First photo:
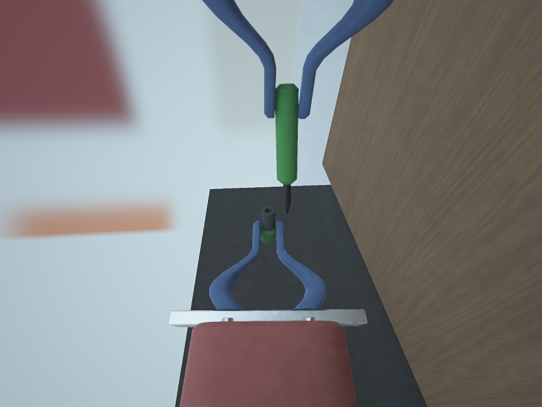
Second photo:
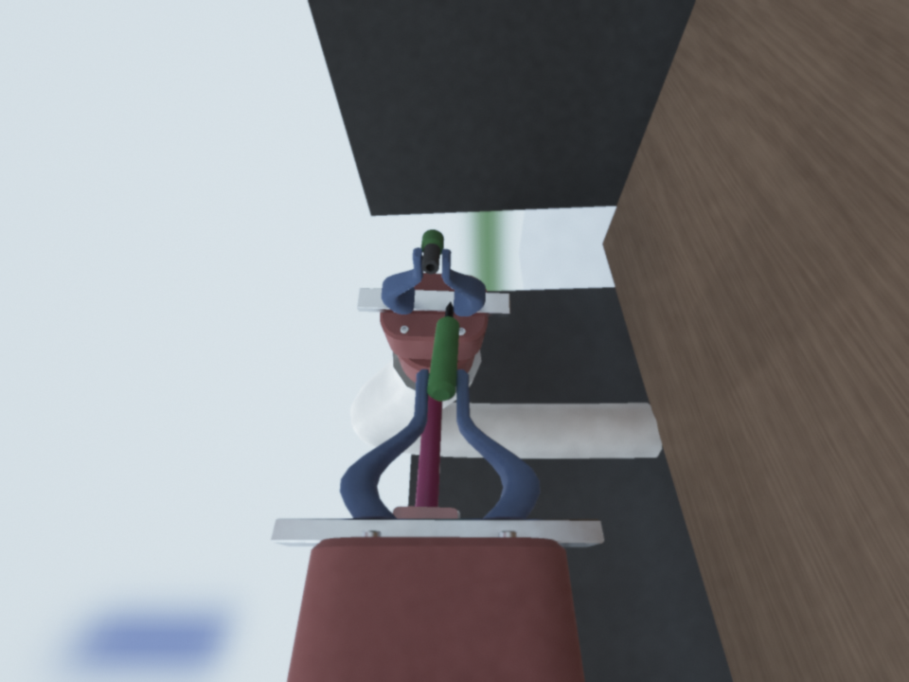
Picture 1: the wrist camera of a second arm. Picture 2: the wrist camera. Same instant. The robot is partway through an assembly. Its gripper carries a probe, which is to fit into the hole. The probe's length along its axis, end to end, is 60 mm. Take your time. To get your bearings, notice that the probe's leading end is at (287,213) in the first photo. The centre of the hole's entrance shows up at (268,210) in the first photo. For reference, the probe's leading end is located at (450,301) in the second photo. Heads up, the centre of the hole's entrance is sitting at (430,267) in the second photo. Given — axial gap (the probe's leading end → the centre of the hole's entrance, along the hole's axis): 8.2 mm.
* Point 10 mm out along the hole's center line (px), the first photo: (268,196)
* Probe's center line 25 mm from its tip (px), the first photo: (286,167)
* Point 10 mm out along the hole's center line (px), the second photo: (429,282)
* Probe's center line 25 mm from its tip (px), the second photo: (447,334)
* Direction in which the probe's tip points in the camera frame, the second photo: [0.05, -0.62, 0.78]
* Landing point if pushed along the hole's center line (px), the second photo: (450,290)
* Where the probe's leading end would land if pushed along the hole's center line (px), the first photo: (286,225)
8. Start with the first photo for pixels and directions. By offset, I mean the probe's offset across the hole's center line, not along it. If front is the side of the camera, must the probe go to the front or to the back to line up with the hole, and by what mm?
To the back, 13 mm.
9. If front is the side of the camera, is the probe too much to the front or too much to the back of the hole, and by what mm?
Too much to the front, 13 mm.
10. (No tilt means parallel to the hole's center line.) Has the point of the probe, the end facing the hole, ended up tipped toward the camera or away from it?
Toward the camera
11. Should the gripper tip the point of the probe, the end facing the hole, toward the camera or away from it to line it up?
Away from it
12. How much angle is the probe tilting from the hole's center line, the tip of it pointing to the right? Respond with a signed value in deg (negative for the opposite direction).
3
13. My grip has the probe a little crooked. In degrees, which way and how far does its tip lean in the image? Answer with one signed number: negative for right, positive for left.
-3°
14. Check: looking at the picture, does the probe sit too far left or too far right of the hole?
Too far right
